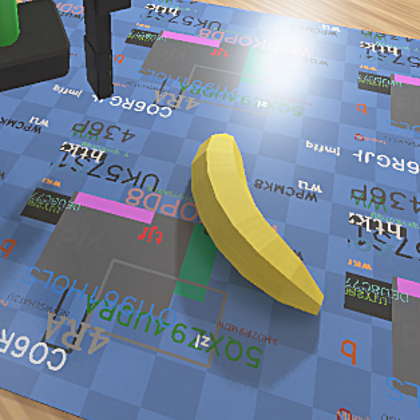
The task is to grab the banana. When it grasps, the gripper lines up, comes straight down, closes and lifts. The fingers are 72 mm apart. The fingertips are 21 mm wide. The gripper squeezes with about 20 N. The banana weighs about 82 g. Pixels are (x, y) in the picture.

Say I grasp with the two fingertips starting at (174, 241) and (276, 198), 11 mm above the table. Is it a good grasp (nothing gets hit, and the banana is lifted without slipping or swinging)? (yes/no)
yes
